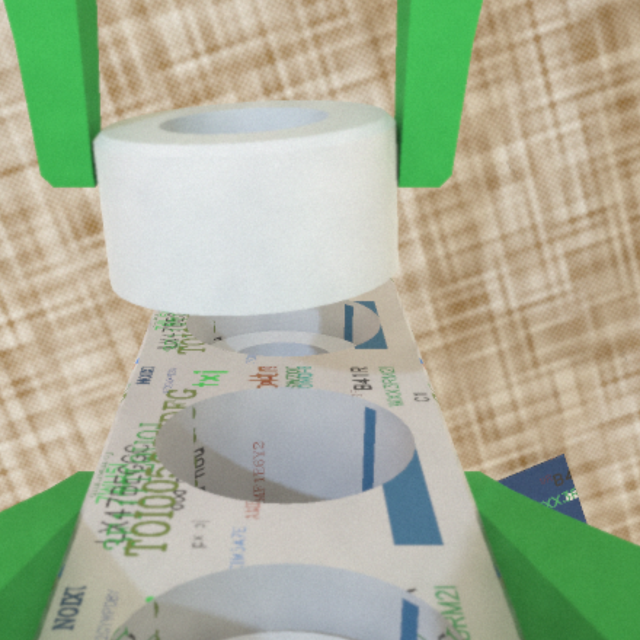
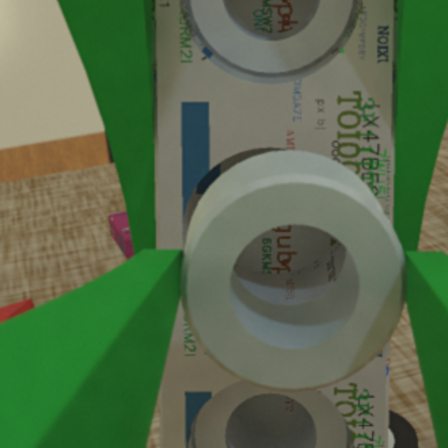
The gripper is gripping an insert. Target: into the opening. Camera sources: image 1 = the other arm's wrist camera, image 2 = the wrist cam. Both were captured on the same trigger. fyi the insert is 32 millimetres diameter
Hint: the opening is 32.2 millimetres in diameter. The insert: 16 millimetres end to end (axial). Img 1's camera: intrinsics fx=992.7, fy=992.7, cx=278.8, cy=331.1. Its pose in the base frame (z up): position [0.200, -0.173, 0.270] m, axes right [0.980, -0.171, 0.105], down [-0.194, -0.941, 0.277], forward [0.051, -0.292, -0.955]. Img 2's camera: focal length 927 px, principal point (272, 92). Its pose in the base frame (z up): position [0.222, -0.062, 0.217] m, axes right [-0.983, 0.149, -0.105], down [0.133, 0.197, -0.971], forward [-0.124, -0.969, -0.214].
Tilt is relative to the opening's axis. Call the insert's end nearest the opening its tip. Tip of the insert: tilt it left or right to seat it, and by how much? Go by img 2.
Right by 3°
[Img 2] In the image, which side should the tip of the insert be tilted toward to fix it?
Right
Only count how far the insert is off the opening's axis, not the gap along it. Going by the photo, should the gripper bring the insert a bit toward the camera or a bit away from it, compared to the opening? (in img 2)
A bit away from the camera, 4.9 mm.
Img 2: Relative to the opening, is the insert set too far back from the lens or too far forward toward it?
Too far forward toward the lens, 4.9 mm.
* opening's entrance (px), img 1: (284, 438)
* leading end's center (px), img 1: (254, 268)
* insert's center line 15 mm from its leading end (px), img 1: (245, 133)
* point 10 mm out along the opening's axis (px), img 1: (285, 363)
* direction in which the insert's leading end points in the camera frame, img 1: [0.06, 0.94, 0.34]
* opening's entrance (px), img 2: (270, 233)
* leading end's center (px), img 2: (288, 249)
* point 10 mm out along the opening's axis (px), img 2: (268, 251)
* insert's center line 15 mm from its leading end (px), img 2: (294, 283)
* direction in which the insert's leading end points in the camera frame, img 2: [-0.04, -0.15, 0.99]
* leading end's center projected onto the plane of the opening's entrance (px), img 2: (289, 208)
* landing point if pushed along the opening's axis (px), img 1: (256, 455)
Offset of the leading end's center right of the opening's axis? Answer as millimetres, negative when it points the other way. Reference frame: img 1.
-3.5
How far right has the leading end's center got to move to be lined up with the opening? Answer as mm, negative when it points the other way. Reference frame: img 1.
3.5
